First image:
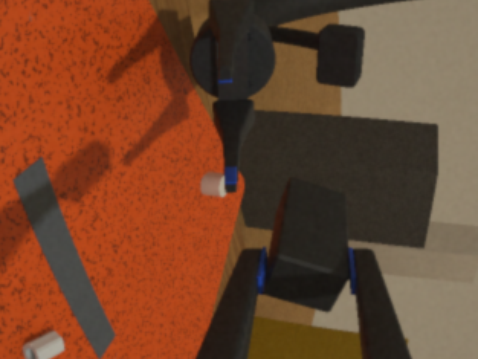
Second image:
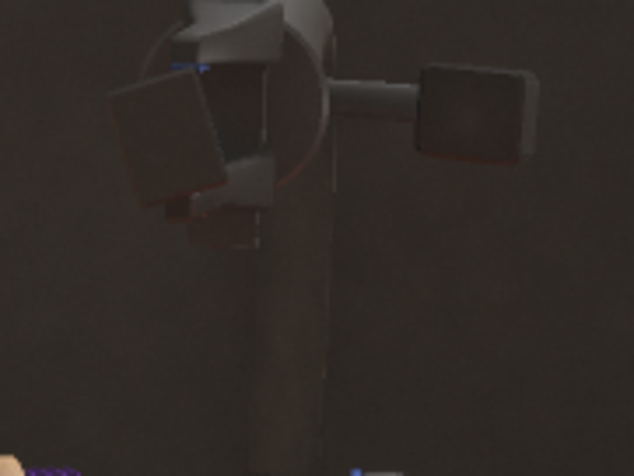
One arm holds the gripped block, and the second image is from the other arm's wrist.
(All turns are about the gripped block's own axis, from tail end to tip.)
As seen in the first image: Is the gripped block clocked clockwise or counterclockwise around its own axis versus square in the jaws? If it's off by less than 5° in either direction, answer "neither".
Clockwise
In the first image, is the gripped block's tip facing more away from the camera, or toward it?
Away
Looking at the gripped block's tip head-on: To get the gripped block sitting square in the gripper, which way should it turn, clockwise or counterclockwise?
Clockwise
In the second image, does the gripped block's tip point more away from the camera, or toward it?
Toward
